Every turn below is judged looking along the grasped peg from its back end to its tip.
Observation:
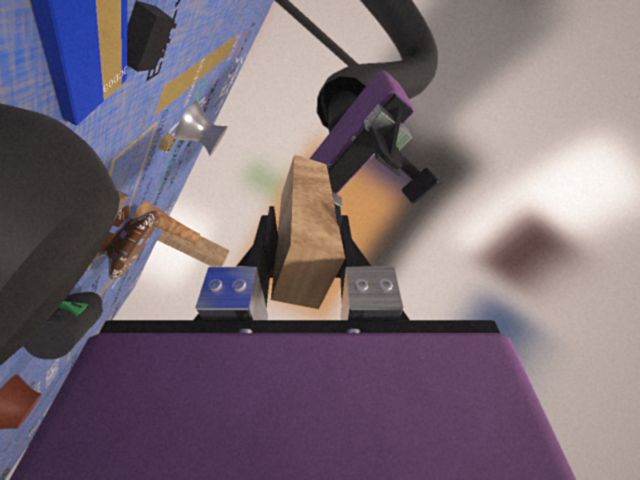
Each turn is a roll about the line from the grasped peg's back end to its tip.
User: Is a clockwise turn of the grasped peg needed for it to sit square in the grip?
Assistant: no
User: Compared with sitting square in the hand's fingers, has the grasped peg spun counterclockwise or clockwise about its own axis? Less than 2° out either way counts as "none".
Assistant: clockwise
